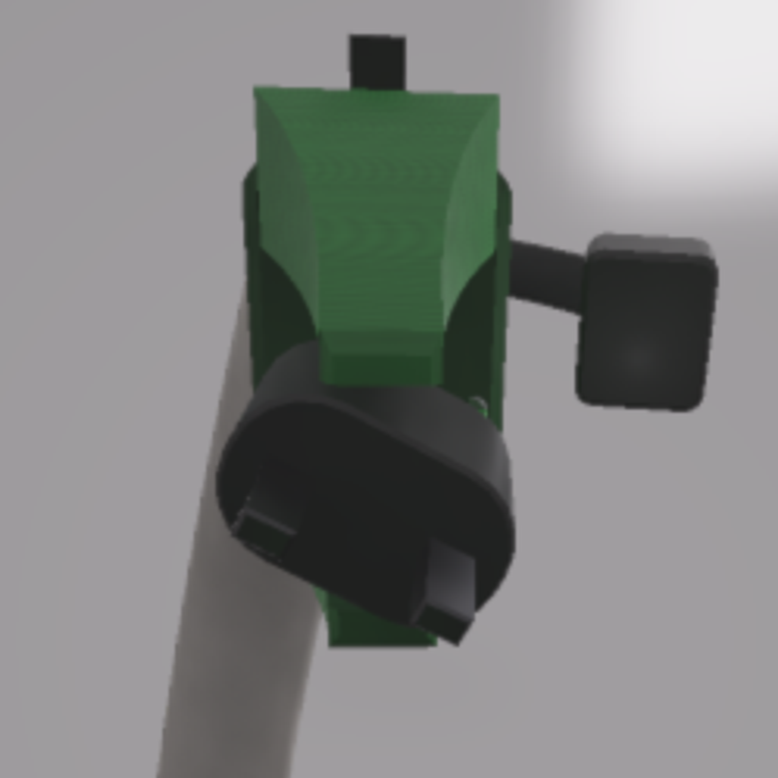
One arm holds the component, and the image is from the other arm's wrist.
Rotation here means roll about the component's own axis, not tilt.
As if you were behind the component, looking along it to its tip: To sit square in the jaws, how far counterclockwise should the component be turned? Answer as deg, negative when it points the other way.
-27

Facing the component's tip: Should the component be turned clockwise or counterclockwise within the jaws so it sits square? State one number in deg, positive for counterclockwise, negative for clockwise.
27

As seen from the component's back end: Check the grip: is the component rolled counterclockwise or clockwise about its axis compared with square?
counterclockwise
